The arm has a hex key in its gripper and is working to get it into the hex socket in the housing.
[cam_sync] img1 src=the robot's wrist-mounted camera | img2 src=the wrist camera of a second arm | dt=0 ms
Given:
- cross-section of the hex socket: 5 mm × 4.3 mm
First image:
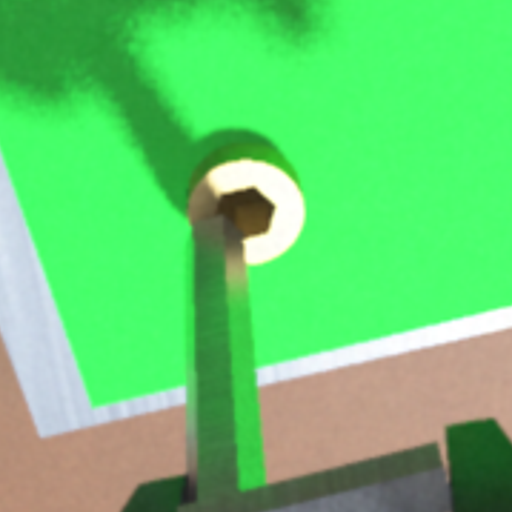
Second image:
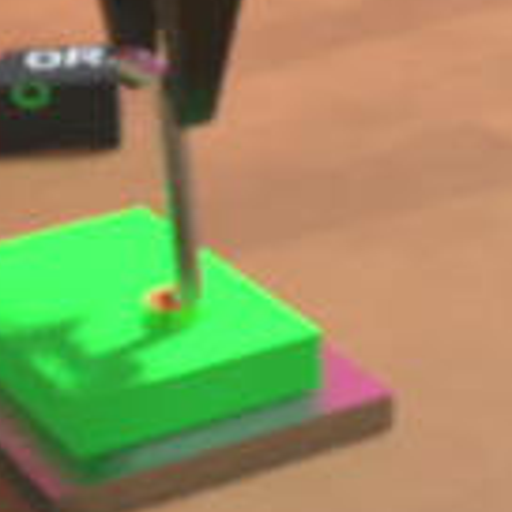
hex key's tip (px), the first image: (214, 239)
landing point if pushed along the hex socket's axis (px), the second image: (189, 302)
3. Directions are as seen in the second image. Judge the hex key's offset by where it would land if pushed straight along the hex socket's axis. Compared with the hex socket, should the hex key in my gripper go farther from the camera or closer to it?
It should go farther from the camera.
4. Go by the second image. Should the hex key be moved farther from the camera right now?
Yes
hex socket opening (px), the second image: (172, 297)
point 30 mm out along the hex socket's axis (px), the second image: (159, 108)
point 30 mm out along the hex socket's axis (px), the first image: (253, 469)
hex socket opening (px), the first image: (245, 213)
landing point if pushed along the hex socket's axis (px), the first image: (214, 238)
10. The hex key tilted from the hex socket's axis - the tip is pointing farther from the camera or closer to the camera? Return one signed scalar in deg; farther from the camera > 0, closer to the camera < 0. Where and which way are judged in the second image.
-1
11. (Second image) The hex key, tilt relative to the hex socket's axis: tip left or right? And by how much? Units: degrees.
2° right
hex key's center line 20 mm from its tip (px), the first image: (221, 388)
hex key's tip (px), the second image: (189, 300)
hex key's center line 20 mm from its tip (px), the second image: (176, 175)
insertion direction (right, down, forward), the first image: [-0.06, -0.37, 0.93]
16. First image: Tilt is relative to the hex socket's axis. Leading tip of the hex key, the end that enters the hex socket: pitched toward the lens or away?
Away
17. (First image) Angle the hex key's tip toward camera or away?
toward
